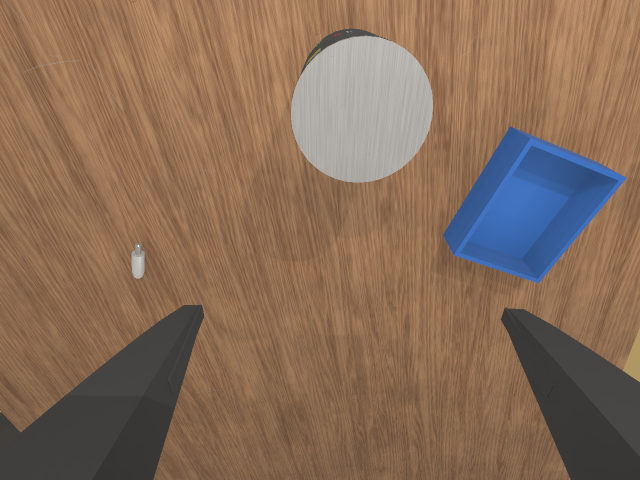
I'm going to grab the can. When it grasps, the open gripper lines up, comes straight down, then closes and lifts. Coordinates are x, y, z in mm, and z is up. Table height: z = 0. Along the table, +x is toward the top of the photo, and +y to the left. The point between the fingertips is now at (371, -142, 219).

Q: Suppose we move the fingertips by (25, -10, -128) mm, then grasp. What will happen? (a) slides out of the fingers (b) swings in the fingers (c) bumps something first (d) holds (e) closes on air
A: d

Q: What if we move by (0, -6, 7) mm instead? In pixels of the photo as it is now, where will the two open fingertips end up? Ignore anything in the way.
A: (216, 325) and (530, 328)

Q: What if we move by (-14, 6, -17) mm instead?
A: (205, 307) and (458, 310)

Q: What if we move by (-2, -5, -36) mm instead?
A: (240, 255) and (477, 257)

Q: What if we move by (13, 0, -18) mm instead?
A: (212, 246) and (491, 249)

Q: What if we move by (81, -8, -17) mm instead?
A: (201, 19) and (588, 21)

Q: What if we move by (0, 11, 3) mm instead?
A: (168, 315) and (472, 318)

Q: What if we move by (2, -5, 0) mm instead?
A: (218, 305) and (520, 309)
